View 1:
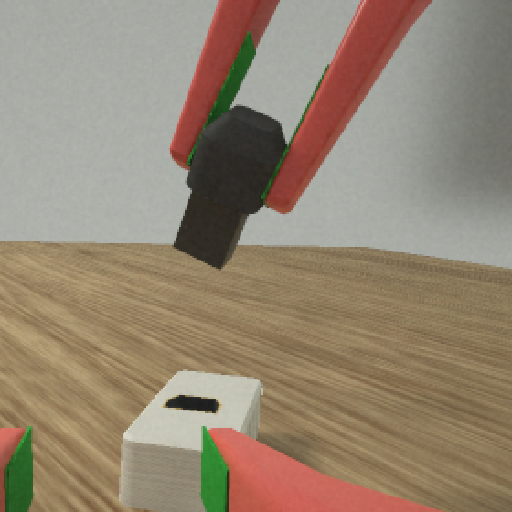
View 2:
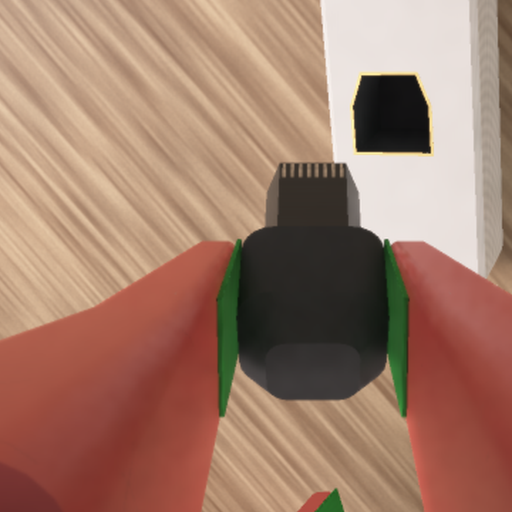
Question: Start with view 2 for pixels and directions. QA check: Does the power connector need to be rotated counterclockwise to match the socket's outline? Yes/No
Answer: Yes
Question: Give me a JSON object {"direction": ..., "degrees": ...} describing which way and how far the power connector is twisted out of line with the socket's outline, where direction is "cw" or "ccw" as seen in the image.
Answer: {"direction": "cw", "degrees": 8}
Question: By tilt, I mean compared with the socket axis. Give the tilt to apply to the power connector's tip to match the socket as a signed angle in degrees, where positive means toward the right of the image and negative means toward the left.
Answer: +19°
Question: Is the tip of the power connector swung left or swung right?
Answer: It's swung left.
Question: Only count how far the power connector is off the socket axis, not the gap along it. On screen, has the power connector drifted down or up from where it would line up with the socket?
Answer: Down
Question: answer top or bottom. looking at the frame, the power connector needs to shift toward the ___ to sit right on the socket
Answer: top
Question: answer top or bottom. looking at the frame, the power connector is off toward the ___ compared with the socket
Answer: bottom
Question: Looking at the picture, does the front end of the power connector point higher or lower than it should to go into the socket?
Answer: higher
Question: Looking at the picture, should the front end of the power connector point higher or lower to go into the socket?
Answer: lower
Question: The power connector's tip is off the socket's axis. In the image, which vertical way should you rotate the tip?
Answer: Down
